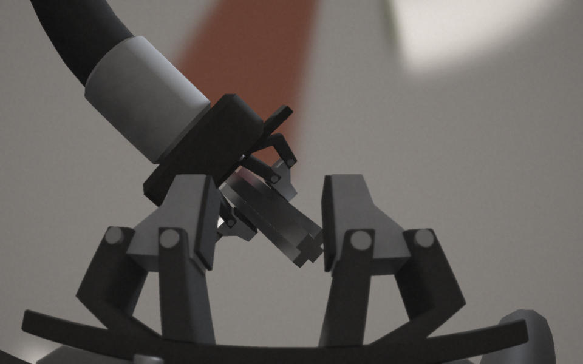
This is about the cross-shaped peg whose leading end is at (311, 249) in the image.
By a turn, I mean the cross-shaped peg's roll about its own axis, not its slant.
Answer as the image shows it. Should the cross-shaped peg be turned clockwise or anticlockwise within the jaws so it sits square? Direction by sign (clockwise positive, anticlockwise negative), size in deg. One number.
-7
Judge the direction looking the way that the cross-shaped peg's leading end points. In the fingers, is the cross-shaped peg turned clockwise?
No
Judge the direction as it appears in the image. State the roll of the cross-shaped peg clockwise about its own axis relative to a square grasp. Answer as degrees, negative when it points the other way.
+7
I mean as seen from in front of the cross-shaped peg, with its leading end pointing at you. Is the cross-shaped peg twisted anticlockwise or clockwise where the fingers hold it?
Clockwise
